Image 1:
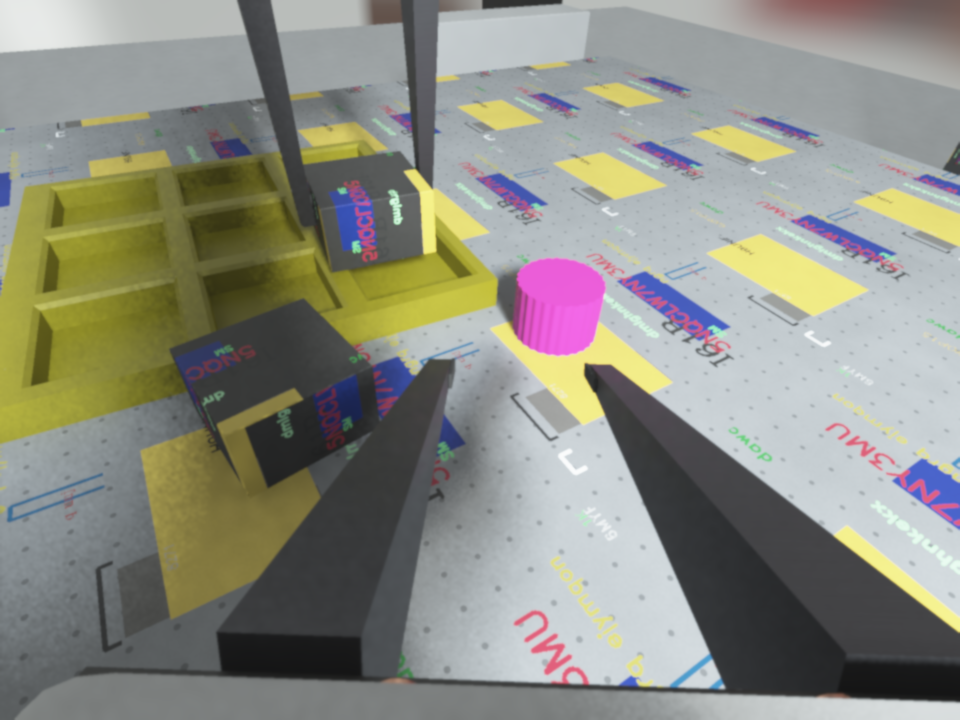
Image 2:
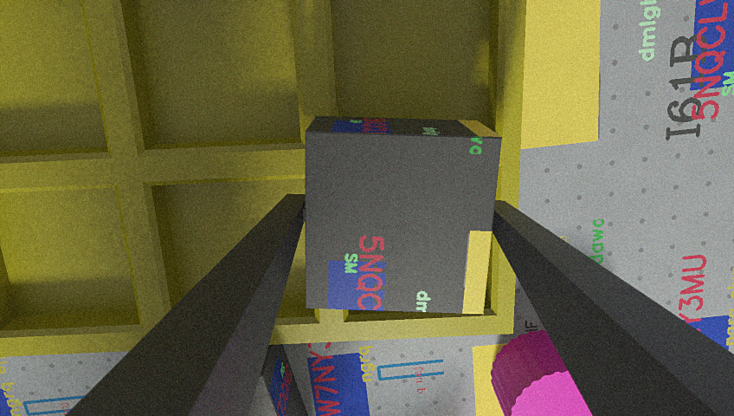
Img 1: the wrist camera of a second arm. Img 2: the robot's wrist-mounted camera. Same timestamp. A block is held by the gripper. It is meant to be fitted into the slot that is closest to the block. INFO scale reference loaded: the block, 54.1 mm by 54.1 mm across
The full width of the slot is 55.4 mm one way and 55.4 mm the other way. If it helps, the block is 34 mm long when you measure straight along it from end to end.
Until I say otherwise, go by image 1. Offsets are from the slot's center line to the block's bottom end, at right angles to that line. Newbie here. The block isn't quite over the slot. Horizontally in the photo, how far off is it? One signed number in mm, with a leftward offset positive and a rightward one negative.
+16 mm
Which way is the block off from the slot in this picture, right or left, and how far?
Left, 16 mm
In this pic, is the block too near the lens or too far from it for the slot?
Too far
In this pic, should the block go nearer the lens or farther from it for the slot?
Nearer
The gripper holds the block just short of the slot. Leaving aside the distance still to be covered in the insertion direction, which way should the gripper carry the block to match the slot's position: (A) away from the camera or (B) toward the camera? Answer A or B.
B
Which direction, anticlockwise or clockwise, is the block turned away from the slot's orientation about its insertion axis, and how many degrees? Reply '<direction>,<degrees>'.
clockwise,4.3
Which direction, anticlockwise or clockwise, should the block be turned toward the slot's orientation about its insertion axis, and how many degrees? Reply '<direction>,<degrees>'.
anticlockwise,4.3
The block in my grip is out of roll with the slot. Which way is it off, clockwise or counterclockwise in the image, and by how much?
Clockwise, by 4.3°.
